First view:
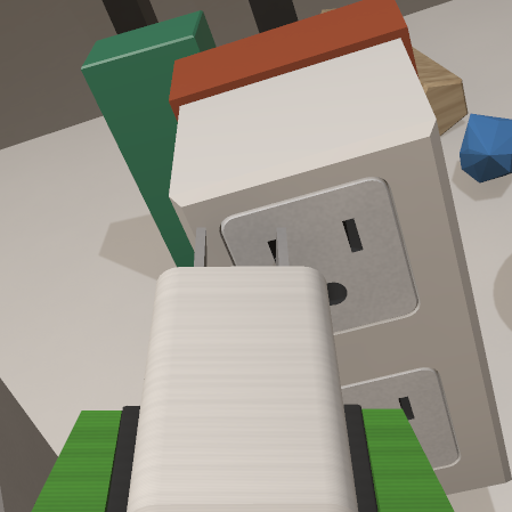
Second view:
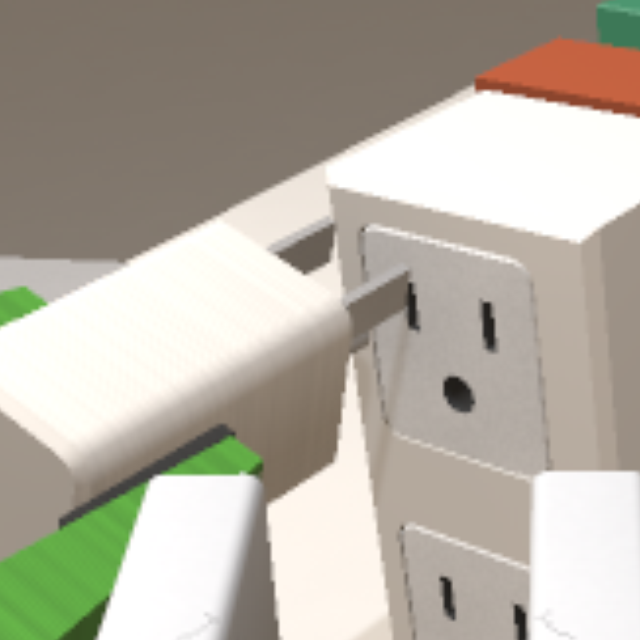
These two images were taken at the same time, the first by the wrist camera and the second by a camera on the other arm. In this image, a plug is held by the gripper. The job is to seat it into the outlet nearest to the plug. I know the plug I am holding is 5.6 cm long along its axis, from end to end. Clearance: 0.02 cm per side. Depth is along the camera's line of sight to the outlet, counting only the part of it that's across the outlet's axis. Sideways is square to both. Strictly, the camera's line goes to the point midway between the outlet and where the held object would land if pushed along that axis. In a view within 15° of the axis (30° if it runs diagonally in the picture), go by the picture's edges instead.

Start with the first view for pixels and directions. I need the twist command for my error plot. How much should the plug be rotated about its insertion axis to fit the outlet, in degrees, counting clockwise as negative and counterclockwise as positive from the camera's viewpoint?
18.3°
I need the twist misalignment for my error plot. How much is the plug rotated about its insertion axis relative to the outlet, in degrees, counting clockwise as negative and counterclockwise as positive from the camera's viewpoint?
-18.3°
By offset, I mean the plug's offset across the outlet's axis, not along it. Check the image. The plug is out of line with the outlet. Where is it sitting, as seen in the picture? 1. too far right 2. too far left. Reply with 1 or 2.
2
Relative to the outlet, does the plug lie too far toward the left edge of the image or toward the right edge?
It lies too far toward the left edge.
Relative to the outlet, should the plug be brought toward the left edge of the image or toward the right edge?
It should be brought toward the right edge.
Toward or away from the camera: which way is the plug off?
Toward the camera
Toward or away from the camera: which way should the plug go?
Away from the camera
